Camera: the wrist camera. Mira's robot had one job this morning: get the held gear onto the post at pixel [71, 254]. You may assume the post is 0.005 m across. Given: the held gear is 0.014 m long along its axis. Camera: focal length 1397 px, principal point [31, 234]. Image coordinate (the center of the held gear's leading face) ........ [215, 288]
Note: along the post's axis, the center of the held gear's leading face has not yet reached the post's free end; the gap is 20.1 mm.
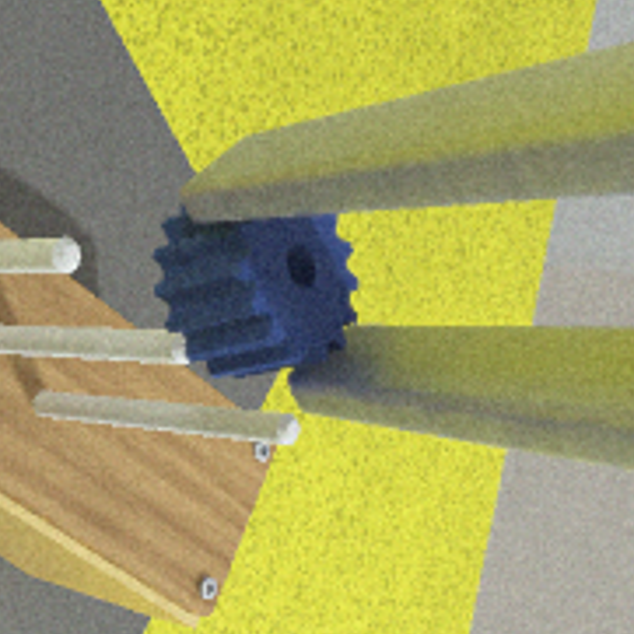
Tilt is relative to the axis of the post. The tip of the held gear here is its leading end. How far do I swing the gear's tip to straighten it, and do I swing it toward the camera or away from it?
6°, away from the camera

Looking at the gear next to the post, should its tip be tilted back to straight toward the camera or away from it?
Its tip should be tilted back away from the camera.

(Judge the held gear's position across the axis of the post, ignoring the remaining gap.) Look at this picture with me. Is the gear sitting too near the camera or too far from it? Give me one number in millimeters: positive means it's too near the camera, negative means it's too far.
-8.1 mm

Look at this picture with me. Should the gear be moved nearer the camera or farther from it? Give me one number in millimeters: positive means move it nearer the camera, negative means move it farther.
+8.1 mm

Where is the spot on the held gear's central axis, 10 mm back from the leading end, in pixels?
[275, 273]

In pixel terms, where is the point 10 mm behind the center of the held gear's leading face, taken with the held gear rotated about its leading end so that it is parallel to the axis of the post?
[271, 288]

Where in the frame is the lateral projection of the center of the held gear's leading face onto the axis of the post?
[169, 251]
